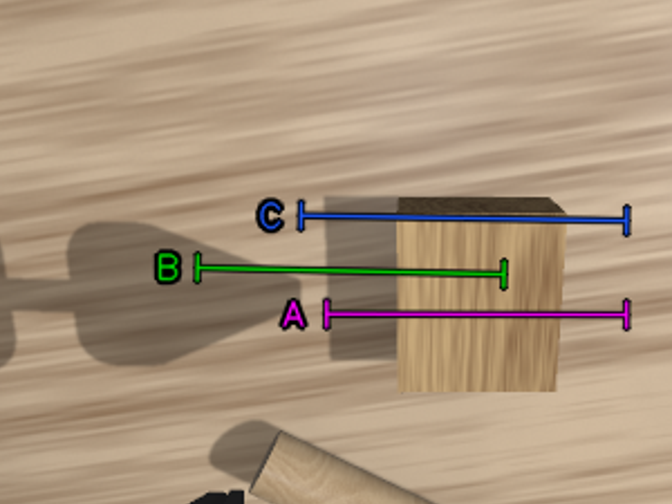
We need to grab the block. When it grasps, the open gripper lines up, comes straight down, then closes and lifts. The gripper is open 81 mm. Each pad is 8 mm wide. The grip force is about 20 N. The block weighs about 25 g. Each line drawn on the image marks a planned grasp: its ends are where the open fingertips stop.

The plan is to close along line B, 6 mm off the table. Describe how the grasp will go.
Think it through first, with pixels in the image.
Open fingertips: (197, 267) and (504, 274)
Way in: a finger hits the block at (519, 278).
Answer: A finger hits the block on the way in.
